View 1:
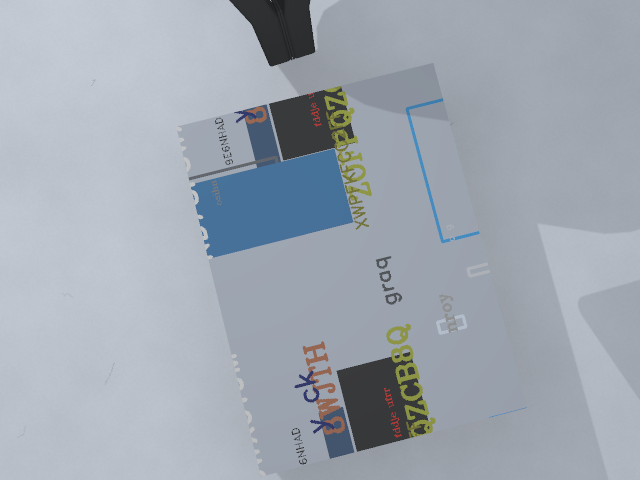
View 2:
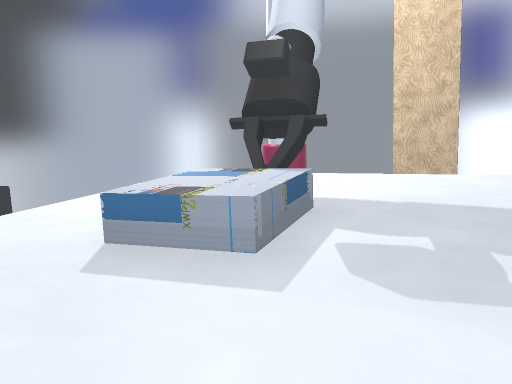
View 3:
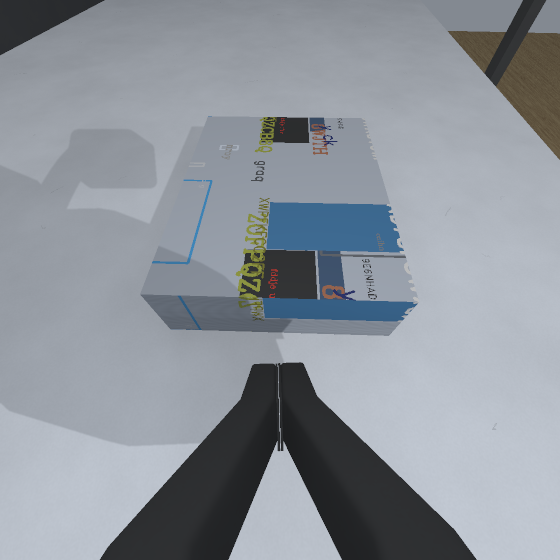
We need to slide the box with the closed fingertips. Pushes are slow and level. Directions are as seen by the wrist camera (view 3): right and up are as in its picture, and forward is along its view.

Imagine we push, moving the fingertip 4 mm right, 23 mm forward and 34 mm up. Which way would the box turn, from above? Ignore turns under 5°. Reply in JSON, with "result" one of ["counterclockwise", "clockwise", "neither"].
{"result": "neither"}

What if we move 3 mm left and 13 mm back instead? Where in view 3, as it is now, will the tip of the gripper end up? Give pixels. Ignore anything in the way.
[268, 399]
